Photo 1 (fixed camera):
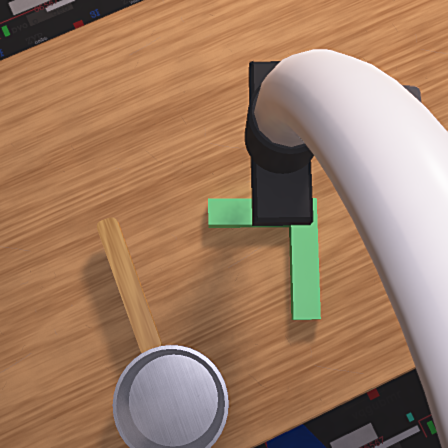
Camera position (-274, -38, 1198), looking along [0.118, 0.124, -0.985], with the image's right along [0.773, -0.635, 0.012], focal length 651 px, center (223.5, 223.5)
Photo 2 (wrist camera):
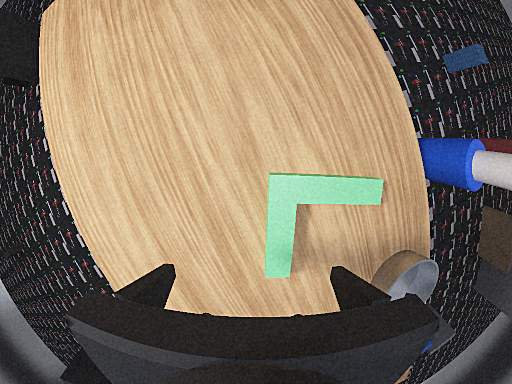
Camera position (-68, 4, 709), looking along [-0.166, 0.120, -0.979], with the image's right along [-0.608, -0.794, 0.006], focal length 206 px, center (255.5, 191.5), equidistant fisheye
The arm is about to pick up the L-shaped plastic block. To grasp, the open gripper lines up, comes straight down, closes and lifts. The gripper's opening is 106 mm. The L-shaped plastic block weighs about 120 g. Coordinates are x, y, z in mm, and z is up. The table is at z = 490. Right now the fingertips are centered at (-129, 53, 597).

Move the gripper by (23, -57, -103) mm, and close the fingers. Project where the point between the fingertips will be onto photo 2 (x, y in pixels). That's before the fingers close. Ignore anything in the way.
(283, 173)

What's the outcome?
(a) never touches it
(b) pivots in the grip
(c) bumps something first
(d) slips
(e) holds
c
